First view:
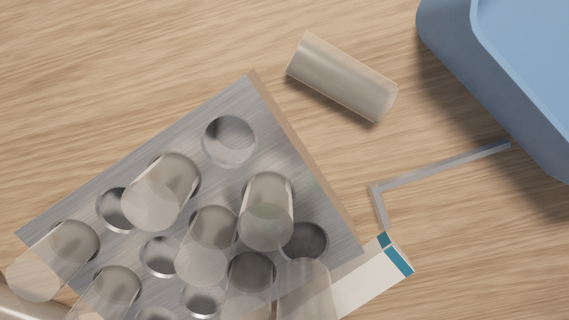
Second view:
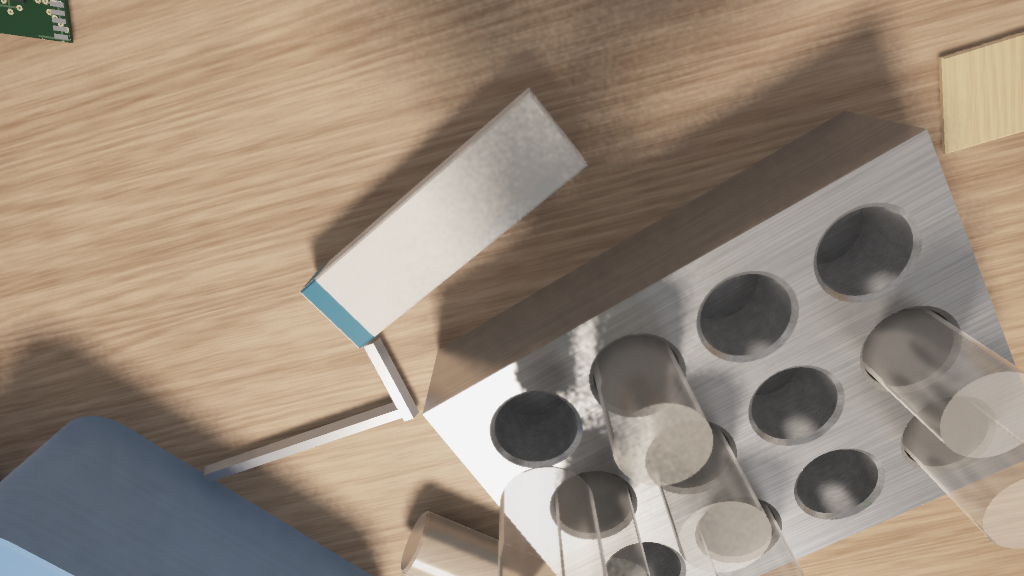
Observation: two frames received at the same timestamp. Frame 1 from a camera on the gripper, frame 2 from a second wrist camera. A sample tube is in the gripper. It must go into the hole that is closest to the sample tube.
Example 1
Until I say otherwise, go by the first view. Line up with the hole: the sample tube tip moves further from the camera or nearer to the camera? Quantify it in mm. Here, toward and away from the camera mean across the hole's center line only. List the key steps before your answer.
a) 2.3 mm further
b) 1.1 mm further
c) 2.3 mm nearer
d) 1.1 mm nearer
The first view: tip at (303, 277), hole at (303, 243)
The second view: tip at (546, 502), hole at (536, 430)
Let g be the gap along the axis, d the offset away from the first view's camera, and s the offset to the right in the first view
s ≈ -1.4 mm
In the first view it looks 13.9 mm out along the axis: 0.55 g + 0.83 d + 0.01 s = 13.9
In the second view it looks 16.8 mm out along the axis: 0.59 g - 0.81 d + 0.02 s = 16.8
Solving: g = 27.0 mm, d = -1.1 mm
So: b
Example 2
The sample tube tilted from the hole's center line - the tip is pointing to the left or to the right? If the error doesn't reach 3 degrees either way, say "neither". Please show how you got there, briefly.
Tip at (303, 277)
20 mm back along its center line: (306, 313)
If it were straight, that would be at (306, 312)
The difference has a component of 0.2 px to the left
At about 2.66 px/mm, that's 0.2 / 2.66 = 0.1 mm
Its back end leans asin(0.1 / 20) = 0° that way
So: neither
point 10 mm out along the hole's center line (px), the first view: (304, 255)
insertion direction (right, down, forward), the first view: [0.00, -0.33, 0.94]
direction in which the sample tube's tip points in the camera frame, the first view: [0.00, -0.36, 0.93]
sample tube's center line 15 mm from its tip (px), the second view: (550, 549)
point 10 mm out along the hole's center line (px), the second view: (537, 453)
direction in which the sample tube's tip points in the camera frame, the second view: [0.00, -0.36, 0.93]
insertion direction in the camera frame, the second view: [0.00, -0.38, 0.92]
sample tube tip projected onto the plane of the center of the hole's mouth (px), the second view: (541, 433)
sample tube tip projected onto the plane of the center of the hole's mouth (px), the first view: (300, 242)
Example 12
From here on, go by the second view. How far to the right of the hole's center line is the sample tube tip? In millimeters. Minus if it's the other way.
+1.5
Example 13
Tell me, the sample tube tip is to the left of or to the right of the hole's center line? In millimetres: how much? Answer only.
1.5 mm right
